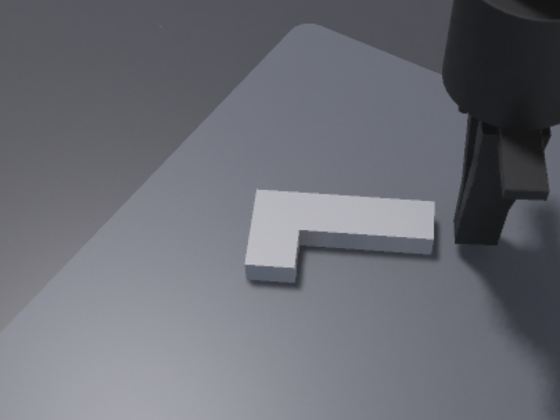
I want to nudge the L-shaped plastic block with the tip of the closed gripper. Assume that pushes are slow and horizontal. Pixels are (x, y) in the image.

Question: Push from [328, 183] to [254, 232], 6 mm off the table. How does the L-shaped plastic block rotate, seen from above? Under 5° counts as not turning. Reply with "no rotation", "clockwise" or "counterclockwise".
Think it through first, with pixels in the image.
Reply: In the image, it goes mostly left.
The center of mass is at [328, 228].
The push's line passes above the center of mass.
Pushing left, above the center of mass, turns it counterclockwise.
Answer: counterclockwise
